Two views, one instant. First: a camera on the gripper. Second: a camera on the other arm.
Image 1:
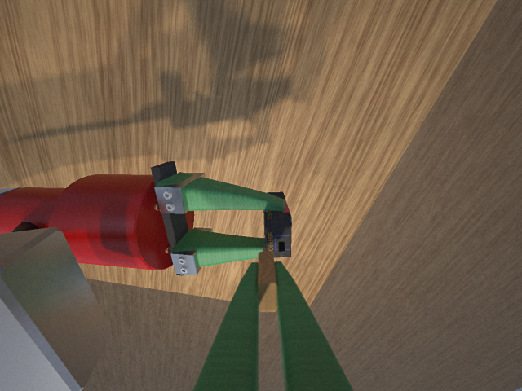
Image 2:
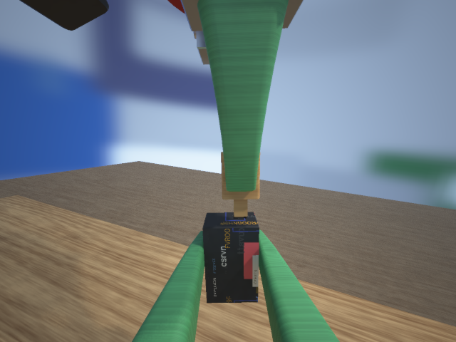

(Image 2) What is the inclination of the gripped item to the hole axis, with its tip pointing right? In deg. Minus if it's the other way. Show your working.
Tip at (240, 215)
10 mm back along its center line: (240, 195)
If it were straight, that would be at (240, 195)
The difference has a component of 0.0 px right
At about 2.17 px/mm, that's 0.0 / 2.17 = 0.0 mm
Its tail end leans asin(0.0 / 10) = 0° that way
Answer: 0
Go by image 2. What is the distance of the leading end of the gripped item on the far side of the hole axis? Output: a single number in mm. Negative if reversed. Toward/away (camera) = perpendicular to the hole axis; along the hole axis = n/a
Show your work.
Image 2: tip at (240, 215), hole at (239, 216)
Image 1: tip at (265, 252), hole at (282, 246)
Let g be the gap along the axis, d the offset away from image 2's camera, and s the offset to the right in image 2
s ≈ 0.4 mm
In image 2 it looks 0.6 mm out along the axis: 0.89 g + 0.46 d = 0.6
In image 1 it looks -9.9 mm across the axis (right is positive): 0.98 d - 0.22 s = -9.9
Solving: g = 5.8 mm, d = -10.0 mm
Answer: -10.0
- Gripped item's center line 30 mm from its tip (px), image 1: (267, 297)
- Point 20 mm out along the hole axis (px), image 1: (286, 270)
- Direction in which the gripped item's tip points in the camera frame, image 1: [0.01, -0.35, 0.94]
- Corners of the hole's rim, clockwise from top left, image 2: (233, 214), (245, 214), (246, 218), (233, 218)
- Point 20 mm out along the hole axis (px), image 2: (239, 180)
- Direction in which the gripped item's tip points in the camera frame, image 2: [0.02, 0.98, 0.20]
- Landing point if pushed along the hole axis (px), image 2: (240, 226)
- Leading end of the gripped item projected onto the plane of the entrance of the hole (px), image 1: (265, 246)
